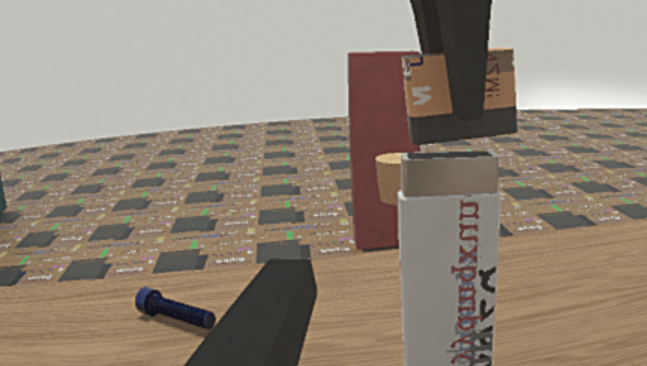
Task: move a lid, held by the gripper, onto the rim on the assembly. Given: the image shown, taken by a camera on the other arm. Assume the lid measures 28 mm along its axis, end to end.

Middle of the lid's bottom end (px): (463, 135)
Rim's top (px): (449, 154)
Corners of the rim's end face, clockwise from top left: (400, 153), (492, 150), (500, 156), (403, 160)
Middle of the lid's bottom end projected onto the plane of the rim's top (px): (463, 151)
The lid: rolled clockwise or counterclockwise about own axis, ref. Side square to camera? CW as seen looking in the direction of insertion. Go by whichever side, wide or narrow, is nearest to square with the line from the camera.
Counterclockwise
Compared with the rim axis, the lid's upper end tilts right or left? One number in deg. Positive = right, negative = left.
-5
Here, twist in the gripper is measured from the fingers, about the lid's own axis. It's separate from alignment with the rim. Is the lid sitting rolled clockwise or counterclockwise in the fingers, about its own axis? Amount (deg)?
9° clockwise
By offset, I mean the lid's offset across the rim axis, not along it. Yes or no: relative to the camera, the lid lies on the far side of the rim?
Yes
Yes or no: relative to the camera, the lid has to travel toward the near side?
Yes
